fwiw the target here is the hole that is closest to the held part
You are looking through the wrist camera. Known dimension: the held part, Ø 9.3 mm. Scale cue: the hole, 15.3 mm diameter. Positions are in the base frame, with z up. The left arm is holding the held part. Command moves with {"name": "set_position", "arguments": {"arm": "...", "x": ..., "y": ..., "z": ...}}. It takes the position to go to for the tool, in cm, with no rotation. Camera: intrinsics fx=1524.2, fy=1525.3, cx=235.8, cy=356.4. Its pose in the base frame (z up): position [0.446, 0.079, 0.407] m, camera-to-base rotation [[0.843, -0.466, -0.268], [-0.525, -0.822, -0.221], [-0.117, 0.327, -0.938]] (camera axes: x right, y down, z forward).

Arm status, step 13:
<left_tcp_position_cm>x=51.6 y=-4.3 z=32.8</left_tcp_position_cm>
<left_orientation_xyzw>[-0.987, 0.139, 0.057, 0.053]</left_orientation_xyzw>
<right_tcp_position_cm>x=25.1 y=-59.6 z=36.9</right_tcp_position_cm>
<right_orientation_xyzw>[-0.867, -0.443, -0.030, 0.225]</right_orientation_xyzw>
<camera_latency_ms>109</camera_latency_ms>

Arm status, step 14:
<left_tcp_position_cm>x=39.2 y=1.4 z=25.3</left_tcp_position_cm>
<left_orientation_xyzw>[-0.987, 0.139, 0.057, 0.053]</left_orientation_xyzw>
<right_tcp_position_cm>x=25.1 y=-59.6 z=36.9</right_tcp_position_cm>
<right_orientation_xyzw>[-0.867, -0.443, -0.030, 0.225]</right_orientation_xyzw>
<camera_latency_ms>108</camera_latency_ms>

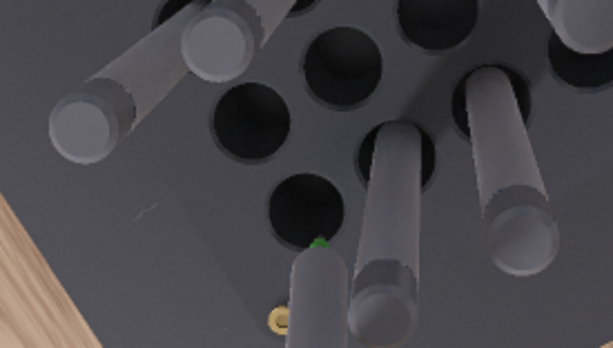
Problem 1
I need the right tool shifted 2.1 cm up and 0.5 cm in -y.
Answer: {"name": "set_position", "arguments": {"arm": "right", "x": 25.1, "y": -60.1, "z": 39.0}}

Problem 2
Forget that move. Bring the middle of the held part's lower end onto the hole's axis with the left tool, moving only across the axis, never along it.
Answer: {"name": "set_position", "arguments": {"arm": "left", "x": 38.6, "y": 1.4, "z": 25.3}}
